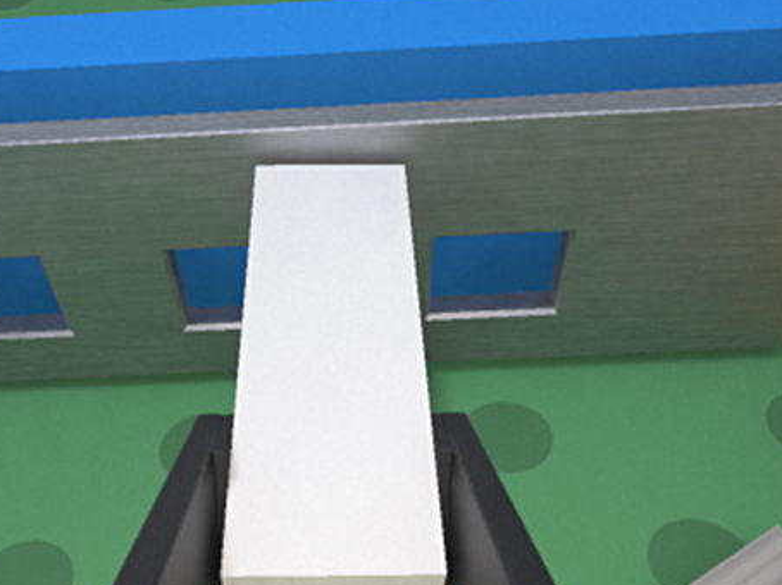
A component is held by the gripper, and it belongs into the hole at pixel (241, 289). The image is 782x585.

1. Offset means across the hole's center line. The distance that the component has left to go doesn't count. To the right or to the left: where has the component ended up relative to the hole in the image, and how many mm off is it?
To the right, 19.9 mm
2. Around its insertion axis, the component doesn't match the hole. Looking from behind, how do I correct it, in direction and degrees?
Counter-clockwise by 3°
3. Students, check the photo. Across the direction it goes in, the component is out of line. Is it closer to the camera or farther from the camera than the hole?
Closer
